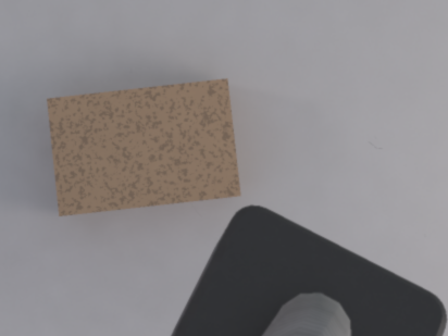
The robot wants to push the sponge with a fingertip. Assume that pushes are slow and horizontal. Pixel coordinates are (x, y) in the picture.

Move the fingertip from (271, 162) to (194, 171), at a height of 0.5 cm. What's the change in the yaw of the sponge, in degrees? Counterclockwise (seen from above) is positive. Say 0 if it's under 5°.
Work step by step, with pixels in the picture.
In the picture, it goes mostly left.
The center of mass is at (145, 148).
The push's line passes below the center of mass.
Pushing left, below the center of mass, turns it clockwise.
Answer: -10
